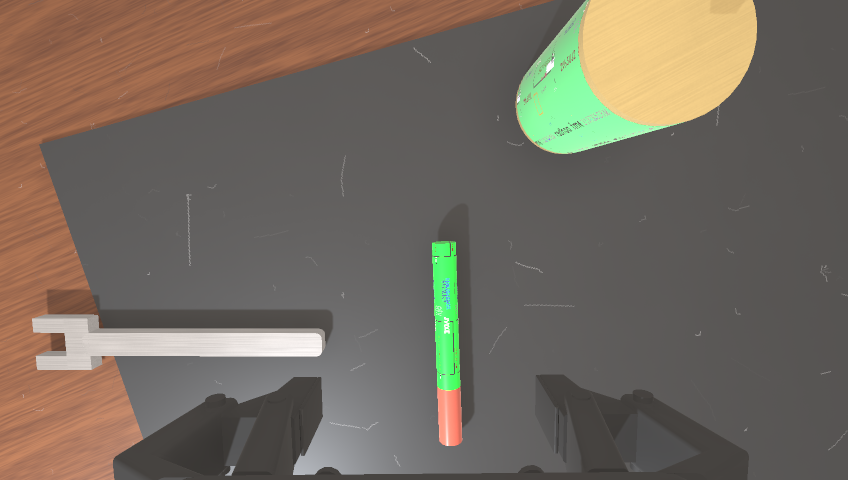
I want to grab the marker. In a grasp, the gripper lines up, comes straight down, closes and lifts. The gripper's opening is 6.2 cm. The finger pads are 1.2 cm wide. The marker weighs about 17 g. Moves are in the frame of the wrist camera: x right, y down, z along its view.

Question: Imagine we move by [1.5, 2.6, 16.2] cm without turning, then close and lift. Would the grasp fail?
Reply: Yes.
